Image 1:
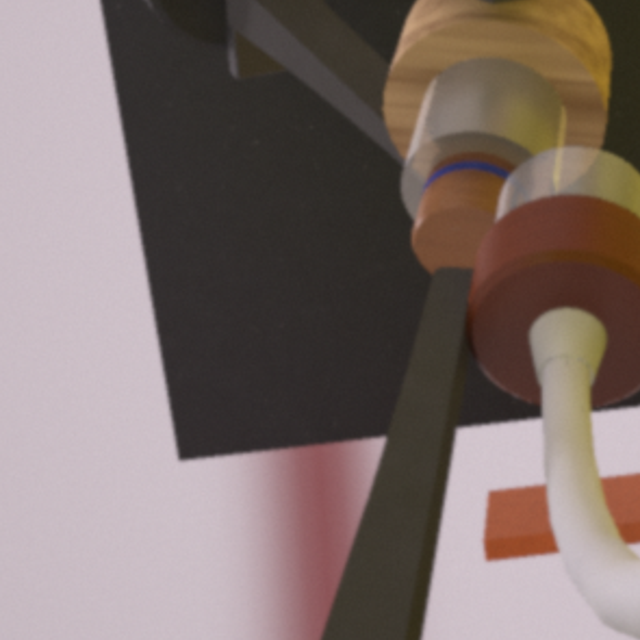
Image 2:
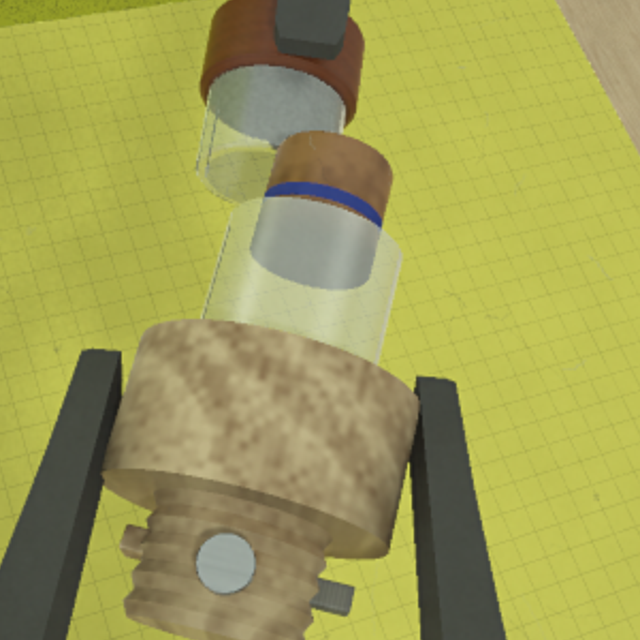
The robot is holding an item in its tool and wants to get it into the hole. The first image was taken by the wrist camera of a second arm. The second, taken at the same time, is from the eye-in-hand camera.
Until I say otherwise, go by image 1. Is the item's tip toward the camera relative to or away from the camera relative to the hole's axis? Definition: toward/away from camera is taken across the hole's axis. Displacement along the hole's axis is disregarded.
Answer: Away
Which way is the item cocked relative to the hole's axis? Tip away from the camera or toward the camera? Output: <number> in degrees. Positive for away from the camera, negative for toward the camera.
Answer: 6
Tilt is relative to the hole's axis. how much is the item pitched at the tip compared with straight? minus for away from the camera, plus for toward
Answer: -6°
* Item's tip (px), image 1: [467, 248]
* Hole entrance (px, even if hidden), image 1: [576, 212]
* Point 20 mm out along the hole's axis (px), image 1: [582, 130]
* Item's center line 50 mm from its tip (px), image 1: [509, 41]
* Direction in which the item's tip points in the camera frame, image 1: [-0.07, 0.66, -0.74]
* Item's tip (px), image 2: [336, 161]
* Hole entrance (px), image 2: [264, 181]
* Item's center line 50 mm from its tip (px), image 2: [232, 557]
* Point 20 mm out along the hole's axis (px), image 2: [243, 317]
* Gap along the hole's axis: 3 mm
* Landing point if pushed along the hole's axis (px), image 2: [339, 139]
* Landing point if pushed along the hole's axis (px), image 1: [464, 263]
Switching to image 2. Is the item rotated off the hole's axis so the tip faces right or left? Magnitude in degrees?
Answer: Right, 6°
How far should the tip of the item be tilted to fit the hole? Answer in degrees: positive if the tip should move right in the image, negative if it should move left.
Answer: -6°
